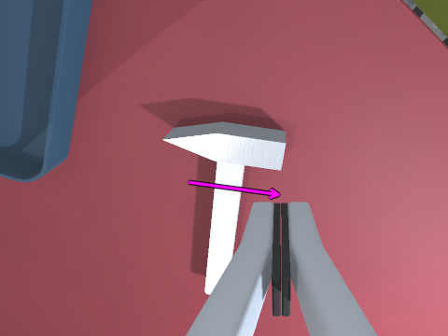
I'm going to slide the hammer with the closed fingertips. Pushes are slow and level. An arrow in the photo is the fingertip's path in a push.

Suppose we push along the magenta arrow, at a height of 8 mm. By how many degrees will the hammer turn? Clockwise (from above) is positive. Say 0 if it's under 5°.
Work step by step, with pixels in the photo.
The push goes from (189, 182) to (278, 194).
In the photo, it goes mostly right.
The center of mass is at (236, 152).
The push's line passes below the center of mass.
Pushing right, below the center of mass, turns it counterclockwise.
Answer: -57
